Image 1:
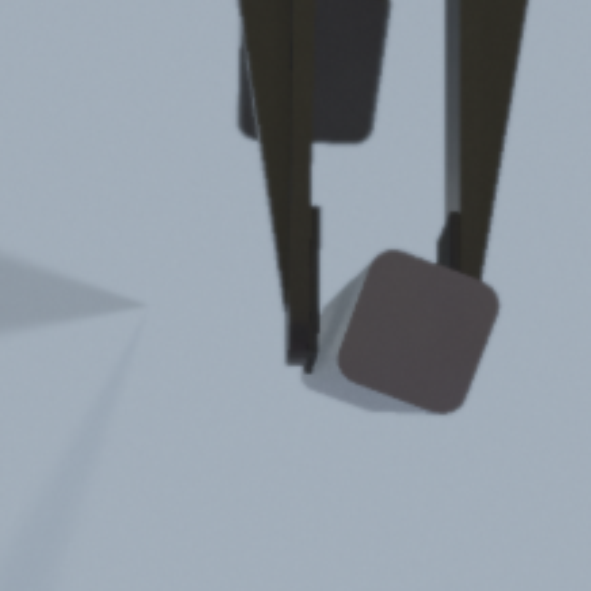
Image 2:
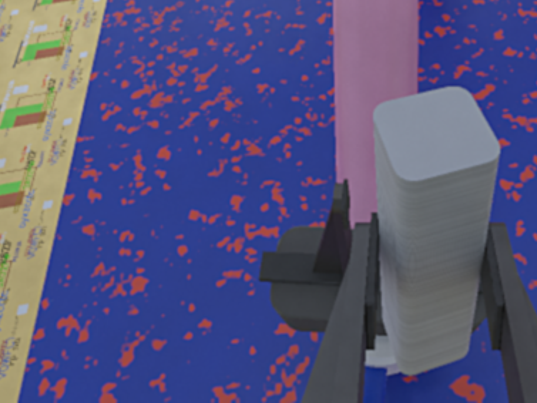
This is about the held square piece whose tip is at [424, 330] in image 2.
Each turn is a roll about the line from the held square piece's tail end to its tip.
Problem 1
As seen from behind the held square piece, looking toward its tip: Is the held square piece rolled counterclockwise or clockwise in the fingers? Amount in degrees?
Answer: counterclockwise, 18°

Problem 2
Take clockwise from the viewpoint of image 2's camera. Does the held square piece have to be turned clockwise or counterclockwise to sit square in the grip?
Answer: clockwise

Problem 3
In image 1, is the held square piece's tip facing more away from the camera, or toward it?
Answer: toward
